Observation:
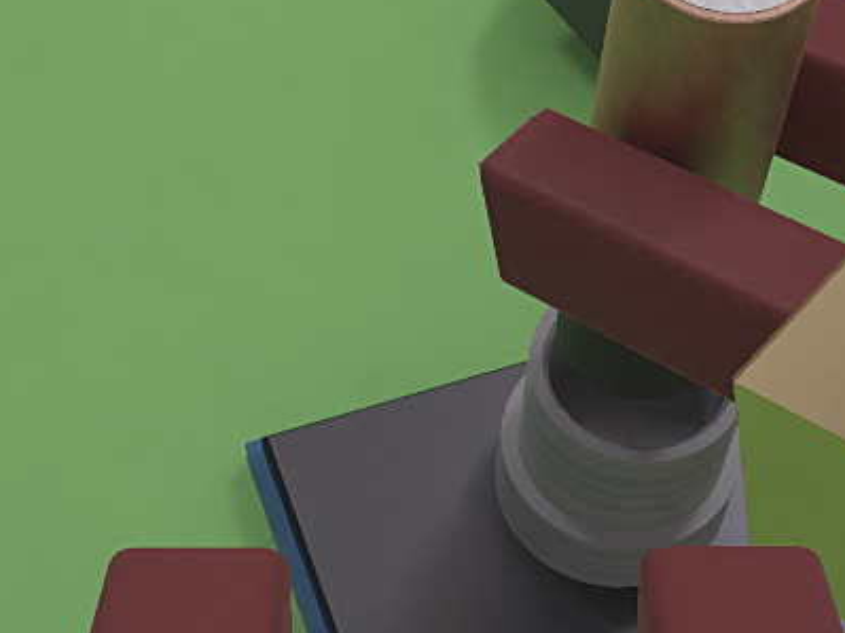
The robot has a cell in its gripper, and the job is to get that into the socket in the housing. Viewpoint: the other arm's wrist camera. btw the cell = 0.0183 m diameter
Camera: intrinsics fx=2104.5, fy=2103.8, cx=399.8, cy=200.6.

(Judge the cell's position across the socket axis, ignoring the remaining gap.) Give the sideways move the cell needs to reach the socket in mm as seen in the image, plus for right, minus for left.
+1 mm
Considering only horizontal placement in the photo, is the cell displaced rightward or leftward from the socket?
It's displaced leftward.
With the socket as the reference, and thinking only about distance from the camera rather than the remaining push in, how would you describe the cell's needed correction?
Closer to the camera
